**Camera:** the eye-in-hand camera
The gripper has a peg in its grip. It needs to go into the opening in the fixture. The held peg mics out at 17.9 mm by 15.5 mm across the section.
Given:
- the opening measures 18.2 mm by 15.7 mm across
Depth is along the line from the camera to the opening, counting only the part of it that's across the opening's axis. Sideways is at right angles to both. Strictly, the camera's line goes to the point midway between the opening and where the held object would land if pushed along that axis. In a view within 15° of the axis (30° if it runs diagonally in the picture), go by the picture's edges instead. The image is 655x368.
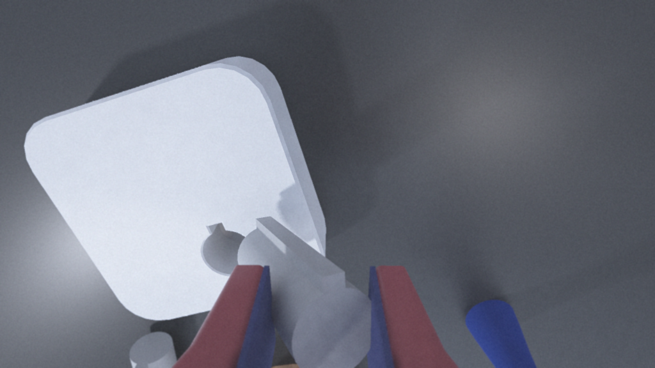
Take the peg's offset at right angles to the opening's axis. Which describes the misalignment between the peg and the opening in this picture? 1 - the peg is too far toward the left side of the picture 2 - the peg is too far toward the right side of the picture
2

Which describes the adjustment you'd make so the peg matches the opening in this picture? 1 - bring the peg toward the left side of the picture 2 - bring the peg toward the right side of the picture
1

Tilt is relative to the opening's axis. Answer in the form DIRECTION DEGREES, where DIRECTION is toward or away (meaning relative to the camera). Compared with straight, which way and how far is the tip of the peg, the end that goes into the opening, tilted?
away 24

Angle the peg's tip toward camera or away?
toward

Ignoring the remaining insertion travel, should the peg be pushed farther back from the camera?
Yes.

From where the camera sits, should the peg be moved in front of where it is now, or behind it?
behind

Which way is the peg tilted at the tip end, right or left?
Left

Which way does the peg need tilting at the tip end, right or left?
Right

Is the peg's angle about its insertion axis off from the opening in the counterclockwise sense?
No.
